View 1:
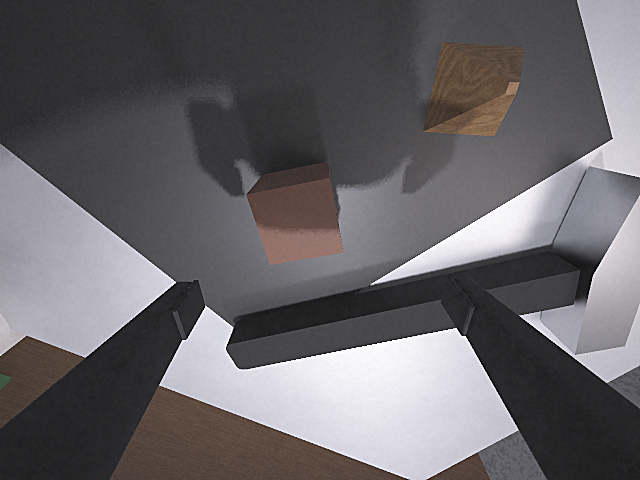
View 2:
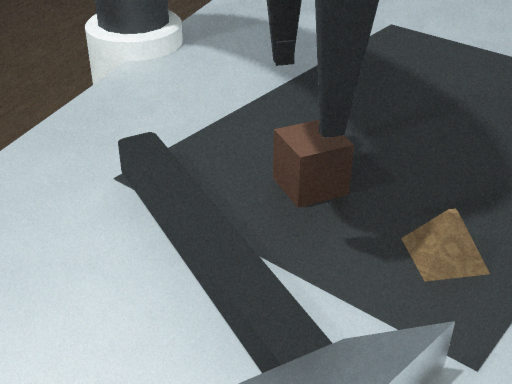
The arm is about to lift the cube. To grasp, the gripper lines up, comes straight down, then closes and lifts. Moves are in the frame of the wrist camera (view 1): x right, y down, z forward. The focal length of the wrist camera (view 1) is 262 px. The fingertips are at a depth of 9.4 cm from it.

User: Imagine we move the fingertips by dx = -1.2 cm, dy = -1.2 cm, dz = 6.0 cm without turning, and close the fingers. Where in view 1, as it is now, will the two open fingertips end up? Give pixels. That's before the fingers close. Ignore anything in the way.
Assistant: (227, 251) and (374, 249)

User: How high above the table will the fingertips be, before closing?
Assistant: 1.4 cm

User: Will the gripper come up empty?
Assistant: Yes

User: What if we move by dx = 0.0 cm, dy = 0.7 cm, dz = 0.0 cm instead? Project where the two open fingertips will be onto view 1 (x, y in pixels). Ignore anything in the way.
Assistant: (202, 313) and (443, 309)

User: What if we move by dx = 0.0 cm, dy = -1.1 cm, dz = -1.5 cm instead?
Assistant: (180, 266) and (467, 261)

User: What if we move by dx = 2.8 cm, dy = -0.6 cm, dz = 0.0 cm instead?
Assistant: (278, 277) and (520, 273)

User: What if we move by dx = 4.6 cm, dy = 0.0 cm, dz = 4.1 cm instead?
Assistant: (326, 277) and (495, 274)
